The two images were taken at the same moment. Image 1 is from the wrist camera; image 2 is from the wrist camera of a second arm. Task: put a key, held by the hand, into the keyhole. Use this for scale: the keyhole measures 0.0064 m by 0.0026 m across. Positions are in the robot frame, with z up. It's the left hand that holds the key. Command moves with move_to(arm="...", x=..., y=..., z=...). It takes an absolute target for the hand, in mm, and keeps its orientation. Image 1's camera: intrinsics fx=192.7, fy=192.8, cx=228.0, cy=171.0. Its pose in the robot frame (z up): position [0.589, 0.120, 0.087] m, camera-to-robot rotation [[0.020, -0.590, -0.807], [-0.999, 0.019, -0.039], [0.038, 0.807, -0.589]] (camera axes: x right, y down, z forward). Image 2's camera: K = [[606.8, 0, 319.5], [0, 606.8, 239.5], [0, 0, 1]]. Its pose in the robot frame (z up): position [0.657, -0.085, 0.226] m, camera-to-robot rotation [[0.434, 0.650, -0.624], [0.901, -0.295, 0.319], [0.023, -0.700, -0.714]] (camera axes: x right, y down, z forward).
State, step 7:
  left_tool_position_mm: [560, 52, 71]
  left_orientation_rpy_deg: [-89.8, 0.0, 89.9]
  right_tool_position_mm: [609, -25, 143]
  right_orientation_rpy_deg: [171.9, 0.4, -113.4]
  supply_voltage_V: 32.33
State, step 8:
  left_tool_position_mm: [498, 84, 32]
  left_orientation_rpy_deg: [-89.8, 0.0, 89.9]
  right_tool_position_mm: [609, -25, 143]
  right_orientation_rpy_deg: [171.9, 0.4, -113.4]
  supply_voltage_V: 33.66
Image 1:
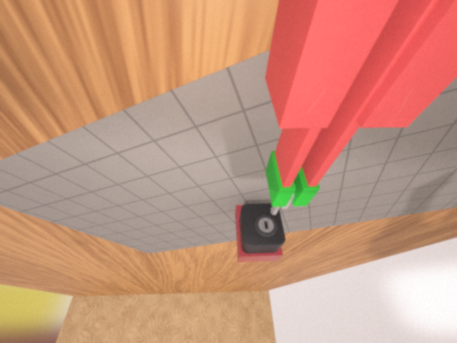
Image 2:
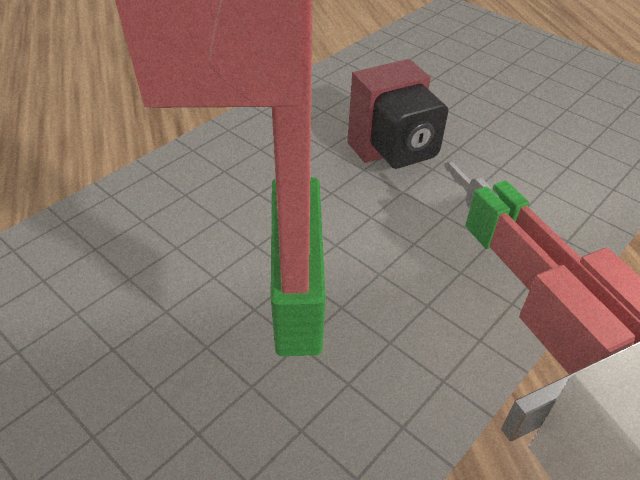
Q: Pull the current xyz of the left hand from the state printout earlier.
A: [498, 84, 32]
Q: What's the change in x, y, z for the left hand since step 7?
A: [-62, 32, -39]
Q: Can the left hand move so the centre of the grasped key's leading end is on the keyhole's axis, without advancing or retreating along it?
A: move_to(arm="left", x=498, y=84, z=32)
